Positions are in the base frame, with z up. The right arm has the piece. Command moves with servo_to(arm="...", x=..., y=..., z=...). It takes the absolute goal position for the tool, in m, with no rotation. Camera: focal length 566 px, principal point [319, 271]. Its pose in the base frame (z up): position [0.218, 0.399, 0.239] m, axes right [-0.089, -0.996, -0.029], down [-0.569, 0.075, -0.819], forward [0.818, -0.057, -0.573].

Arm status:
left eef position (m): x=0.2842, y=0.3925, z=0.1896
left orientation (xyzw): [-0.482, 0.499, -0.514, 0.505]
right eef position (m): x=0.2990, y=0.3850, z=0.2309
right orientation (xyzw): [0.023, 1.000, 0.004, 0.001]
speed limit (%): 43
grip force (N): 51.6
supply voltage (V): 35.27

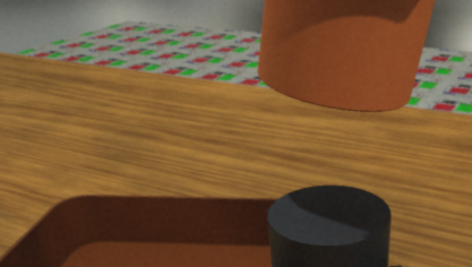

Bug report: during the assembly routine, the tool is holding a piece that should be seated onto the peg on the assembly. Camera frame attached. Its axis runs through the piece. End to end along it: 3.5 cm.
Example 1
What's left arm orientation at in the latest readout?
[-0.482, 0.499, -0.514, 0.505]

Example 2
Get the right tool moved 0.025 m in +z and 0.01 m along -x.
servo_to(arm="right", x=0.2890, y=0.3850, z=0.2559)

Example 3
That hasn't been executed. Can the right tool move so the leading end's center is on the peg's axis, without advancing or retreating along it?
servo_to(arm="right", x=0.2862, y=0.3872, z=0.2309)
